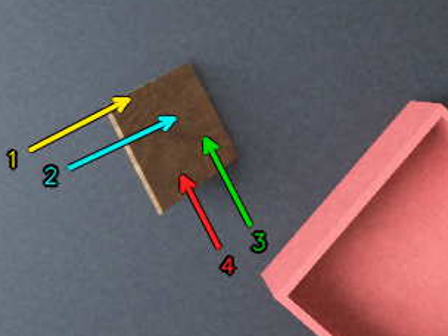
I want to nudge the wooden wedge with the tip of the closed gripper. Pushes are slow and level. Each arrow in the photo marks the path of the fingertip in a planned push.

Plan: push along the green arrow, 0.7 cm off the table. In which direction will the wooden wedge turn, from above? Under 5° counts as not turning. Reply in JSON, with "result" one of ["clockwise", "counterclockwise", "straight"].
{"result": "counterclockwise"}
